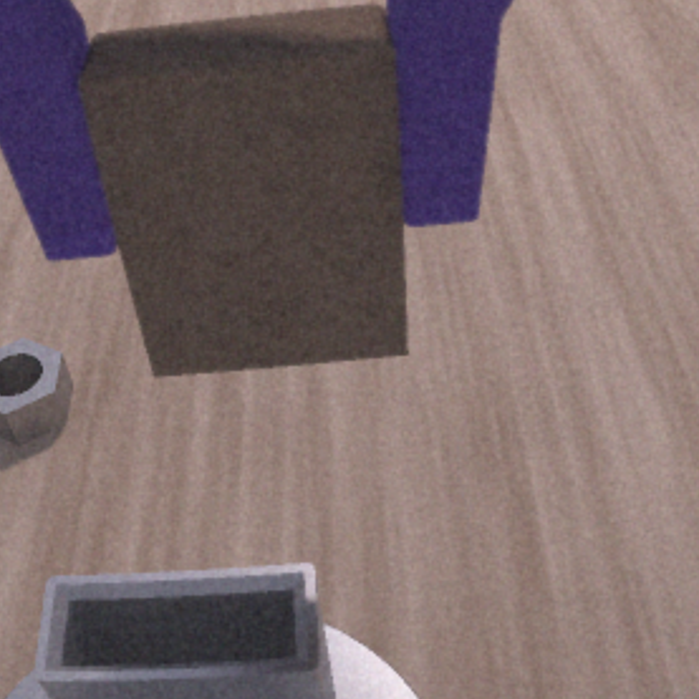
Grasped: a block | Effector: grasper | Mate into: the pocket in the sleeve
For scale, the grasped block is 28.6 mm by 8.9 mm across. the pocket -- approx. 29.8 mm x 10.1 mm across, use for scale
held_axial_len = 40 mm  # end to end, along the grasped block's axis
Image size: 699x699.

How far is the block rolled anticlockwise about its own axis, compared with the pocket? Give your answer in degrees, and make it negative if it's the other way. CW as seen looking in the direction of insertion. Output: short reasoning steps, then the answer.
Across its leading end, its midline runs from (166, 355) to (395, 334)
Matched to the pocket, that would run from (166, 355) to (395, 334)
So it's rolled about 0°
Final answer: 0
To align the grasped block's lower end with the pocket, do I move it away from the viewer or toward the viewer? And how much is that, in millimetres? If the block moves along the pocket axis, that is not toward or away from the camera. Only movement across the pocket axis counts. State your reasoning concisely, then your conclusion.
Leading end at (280, 345), pocket at (175, 623)
Gap along the axis ≈ 29.3 mm
Pushed straight in, it lands at (304, 497)
Its miss has a component of 92.4 px away from the viewer
Scale that way ≈ 6.25 px/mm
Offset = 92.4 / 6.25 = 14.8 mm
Final answer: 14.8 mm toward
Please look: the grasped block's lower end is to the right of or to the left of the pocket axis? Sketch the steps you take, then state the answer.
Leading end at (280, 345), pocket at (175, 623)
Gap along the axis ≈ 29.3 mm
Pushed straight in, it lands at (304, 497)
Its miss has a component of 156.7 px to the right
Scale that way ≈ 7.66 px/mm
Offset = 156.7 / 7.66 = 20.5 mm
Final answer: Right
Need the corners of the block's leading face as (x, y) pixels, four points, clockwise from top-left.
(168, 334), (392, 314), (398, 355), (164, 376)
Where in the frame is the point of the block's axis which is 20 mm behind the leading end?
(259, 206)
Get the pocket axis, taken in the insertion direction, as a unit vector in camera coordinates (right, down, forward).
[0.08, 0.79, 0.60]
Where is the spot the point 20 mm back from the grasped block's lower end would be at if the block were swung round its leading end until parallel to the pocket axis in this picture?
(259, 206)
